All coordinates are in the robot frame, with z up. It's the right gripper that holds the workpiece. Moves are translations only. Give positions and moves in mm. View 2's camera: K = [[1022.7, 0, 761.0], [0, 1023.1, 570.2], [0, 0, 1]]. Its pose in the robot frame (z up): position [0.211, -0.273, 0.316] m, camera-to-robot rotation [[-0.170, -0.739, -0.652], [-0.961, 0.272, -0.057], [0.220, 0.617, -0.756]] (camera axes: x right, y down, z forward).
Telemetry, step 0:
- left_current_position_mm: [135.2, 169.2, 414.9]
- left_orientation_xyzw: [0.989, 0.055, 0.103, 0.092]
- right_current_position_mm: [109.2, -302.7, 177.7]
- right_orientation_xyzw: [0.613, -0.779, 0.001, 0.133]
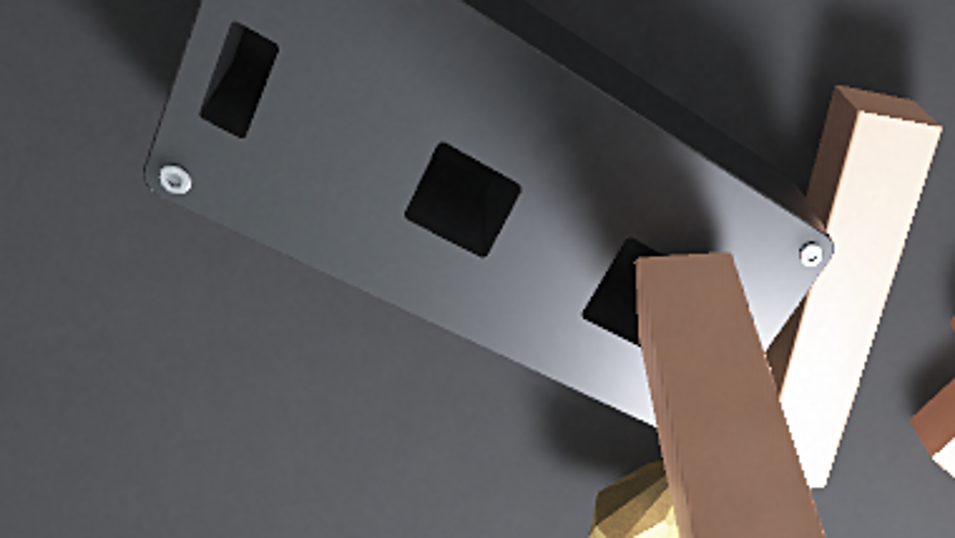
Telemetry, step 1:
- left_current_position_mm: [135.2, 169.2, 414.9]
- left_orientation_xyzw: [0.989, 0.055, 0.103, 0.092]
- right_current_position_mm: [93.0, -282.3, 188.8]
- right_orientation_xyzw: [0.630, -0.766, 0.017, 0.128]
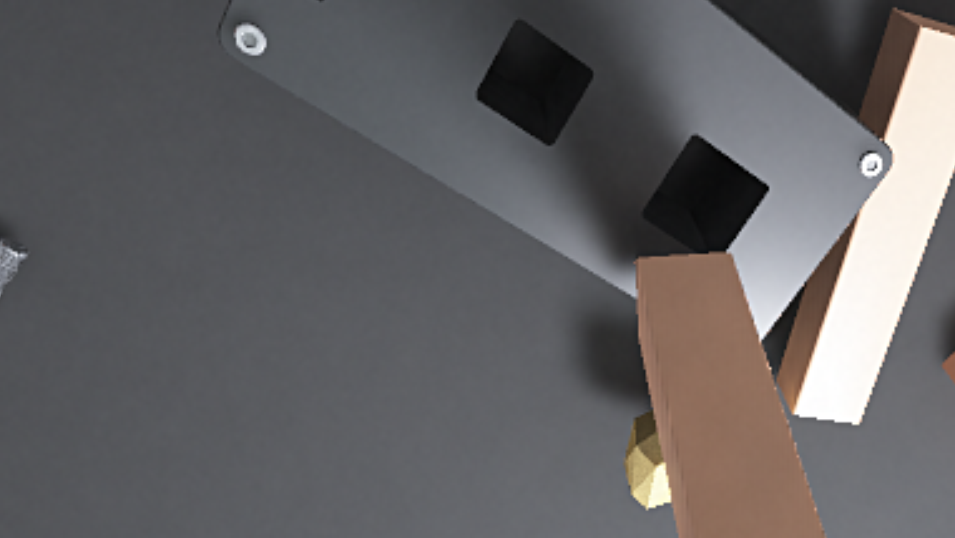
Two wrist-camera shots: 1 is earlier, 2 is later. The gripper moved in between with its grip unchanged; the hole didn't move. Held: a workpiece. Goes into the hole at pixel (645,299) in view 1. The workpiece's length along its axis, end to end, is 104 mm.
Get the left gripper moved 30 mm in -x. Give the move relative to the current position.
[-30.0, 0.0, 0.0]
